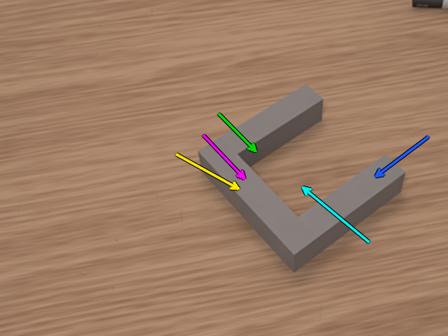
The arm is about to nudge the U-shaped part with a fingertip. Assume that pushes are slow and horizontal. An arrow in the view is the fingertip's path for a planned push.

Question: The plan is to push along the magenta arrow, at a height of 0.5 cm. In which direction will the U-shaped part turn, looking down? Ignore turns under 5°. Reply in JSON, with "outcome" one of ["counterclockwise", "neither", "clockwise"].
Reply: {"outcome": "counterclockwise"}
